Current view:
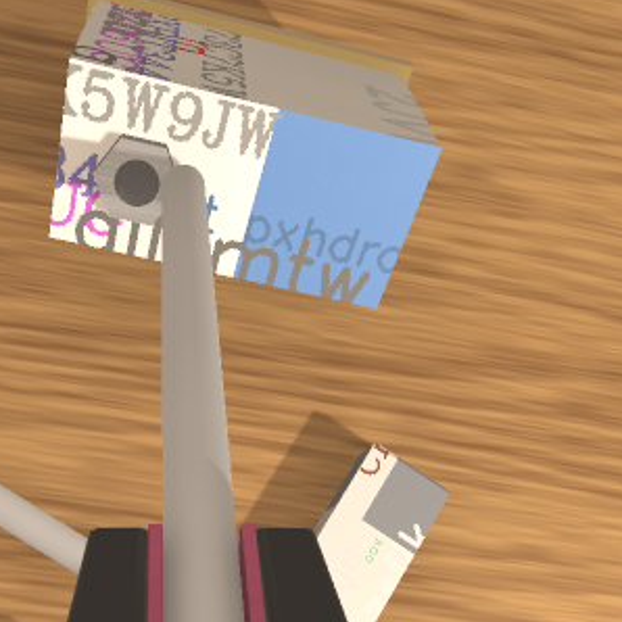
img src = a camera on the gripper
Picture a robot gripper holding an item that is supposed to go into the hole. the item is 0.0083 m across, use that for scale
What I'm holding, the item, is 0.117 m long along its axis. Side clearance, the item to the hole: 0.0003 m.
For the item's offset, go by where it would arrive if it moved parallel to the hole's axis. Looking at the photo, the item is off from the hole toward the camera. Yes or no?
Yes
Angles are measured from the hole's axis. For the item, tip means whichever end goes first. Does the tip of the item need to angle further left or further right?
Further right
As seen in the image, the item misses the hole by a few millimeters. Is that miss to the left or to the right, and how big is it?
To the right, 8.9 mm
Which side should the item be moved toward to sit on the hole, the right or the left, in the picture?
left
